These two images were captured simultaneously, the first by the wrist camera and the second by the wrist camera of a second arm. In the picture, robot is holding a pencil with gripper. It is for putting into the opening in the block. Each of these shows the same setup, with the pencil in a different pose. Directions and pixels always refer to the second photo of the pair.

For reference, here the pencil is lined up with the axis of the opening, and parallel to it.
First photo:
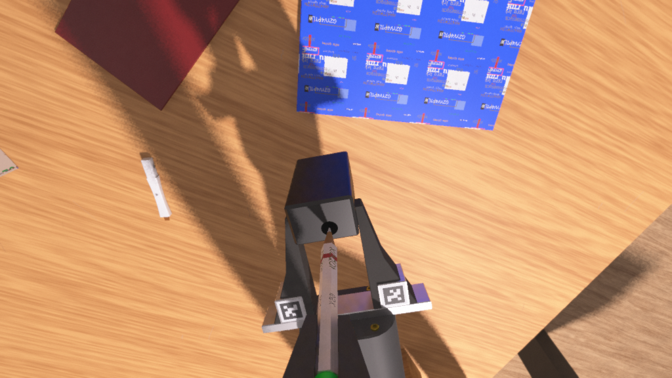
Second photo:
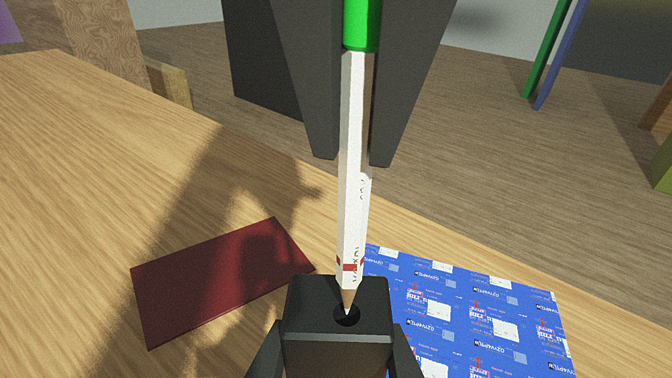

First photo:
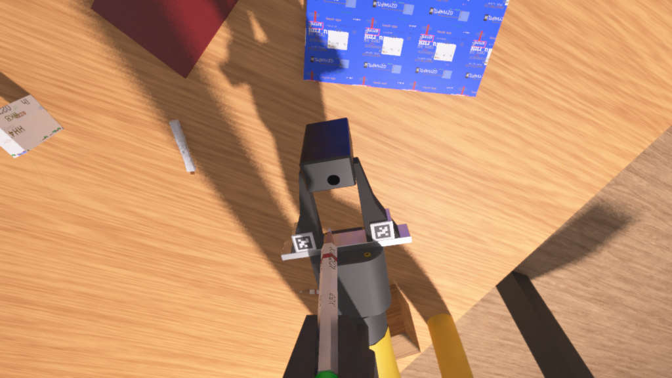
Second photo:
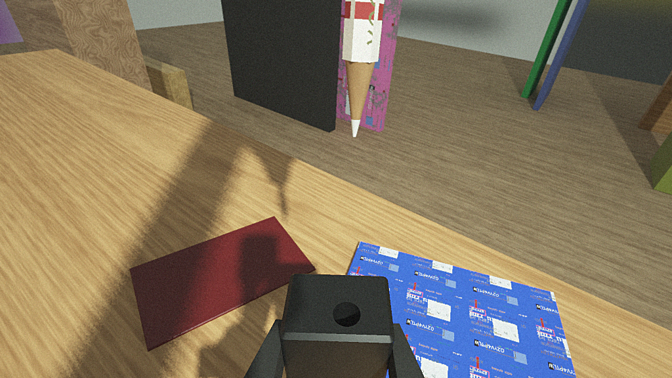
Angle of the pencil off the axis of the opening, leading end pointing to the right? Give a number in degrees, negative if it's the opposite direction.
-1

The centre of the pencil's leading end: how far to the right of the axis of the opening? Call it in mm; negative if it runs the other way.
-1

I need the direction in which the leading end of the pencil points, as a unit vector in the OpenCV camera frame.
[-0.06, 0.88, 0.47]

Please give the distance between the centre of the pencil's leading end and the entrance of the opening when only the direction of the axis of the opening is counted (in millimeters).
59 mm
